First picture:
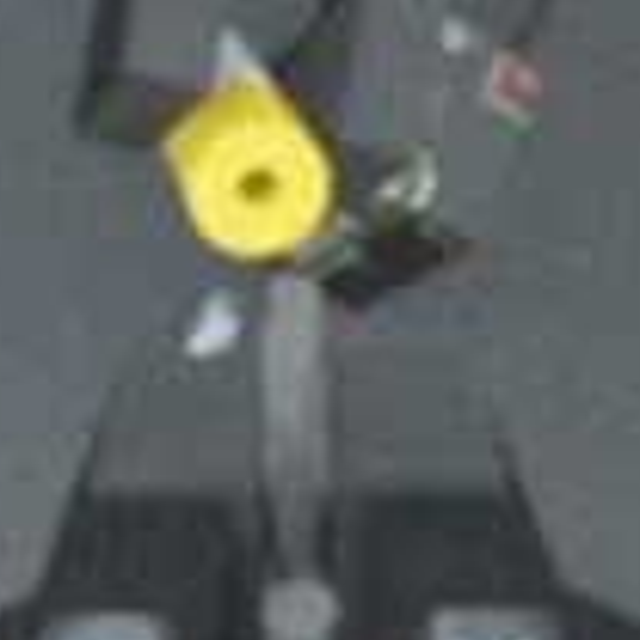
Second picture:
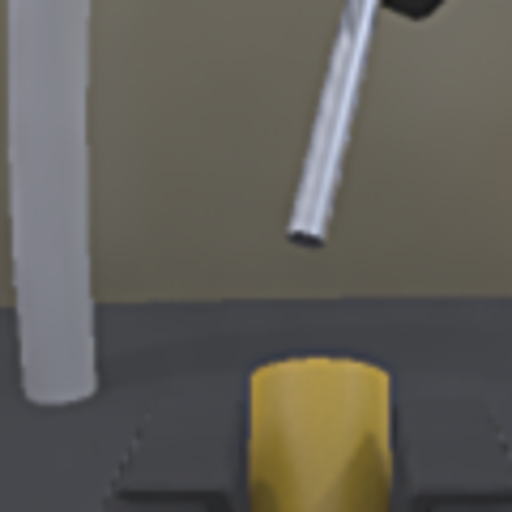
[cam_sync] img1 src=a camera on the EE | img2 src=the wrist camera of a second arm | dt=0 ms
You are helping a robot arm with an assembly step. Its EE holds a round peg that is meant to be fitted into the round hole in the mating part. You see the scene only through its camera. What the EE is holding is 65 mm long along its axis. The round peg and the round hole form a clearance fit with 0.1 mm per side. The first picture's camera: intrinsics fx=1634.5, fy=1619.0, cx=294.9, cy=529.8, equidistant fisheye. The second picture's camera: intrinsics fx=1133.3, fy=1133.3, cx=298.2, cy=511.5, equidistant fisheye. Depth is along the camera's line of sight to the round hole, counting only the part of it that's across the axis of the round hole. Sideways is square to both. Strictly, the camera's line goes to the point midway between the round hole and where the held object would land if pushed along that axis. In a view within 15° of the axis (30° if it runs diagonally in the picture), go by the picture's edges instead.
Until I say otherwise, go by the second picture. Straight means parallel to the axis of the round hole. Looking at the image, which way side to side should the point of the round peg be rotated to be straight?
Right

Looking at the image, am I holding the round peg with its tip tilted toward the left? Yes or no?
Yes

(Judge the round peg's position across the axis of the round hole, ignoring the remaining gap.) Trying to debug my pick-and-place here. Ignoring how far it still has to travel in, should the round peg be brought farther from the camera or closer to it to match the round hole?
Closer
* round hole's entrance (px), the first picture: (258, 189)
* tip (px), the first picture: (293, 294)
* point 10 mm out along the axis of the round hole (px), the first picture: (275, 219)
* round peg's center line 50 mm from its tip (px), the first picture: (297, 509)
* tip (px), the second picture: (305, 240)
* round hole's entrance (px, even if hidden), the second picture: (320, 380)
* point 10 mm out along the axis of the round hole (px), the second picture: (320, 299)
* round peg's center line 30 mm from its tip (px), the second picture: (352, 45)
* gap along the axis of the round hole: 19.7 mm
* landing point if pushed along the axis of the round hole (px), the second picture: (304, 391)
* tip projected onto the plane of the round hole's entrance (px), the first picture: (259, 228)
